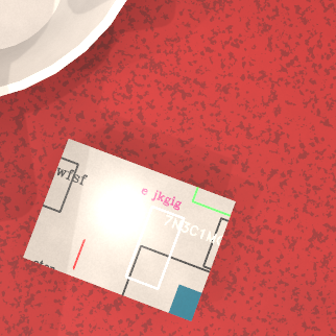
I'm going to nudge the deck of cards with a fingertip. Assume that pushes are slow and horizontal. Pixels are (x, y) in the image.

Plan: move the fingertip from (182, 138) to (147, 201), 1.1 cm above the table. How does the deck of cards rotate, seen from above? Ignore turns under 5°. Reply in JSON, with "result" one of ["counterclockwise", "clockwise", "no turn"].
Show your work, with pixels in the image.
In the image, it goes mostly down.
The center of mass is at (128, 228).
The push's line passes through the center of mass.
Pushing down, through the center of mass, slides it with almost no turn.
Answer: {"result": "no turn"}
